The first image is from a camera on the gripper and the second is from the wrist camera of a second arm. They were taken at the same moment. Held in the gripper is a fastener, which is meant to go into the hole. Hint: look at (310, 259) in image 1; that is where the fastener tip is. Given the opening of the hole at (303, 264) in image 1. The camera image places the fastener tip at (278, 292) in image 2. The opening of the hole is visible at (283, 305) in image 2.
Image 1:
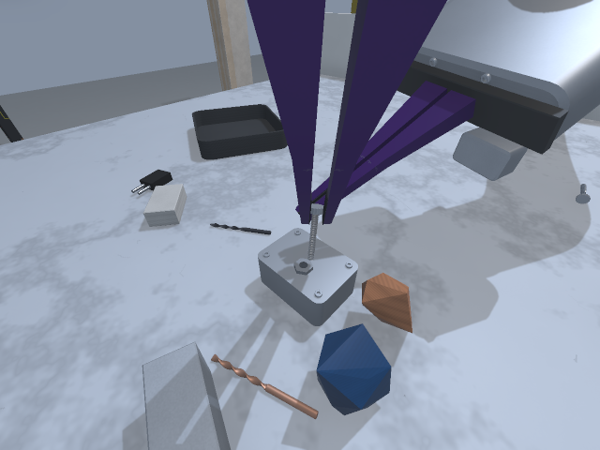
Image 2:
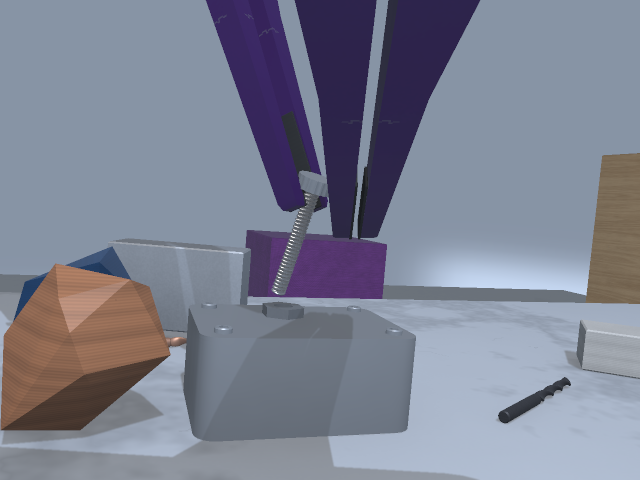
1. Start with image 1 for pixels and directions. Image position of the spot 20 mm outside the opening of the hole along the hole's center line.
(303, 240)

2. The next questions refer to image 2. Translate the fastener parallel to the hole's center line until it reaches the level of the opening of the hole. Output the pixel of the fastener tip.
(276, 308)

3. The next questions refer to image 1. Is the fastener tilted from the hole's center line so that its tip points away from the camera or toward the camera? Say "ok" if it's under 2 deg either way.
toward

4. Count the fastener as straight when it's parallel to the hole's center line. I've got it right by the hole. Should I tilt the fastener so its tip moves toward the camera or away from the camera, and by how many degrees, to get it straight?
Tip away from the camera, 19°

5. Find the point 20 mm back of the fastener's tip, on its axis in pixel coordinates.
(313, 227)

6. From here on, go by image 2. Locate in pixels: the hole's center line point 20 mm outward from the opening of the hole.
(289, 233)

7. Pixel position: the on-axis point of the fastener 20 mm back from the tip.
(301, 224)

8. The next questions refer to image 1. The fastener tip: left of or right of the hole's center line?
right

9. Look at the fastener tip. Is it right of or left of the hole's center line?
right

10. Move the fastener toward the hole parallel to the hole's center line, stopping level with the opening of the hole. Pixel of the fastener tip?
(310, 264)

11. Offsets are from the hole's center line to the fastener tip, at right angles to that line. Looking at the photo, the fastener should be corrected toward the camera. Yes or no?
Yes

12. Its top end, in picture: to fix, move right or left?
left

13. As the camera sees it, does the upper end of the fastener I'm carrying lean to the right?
Yes
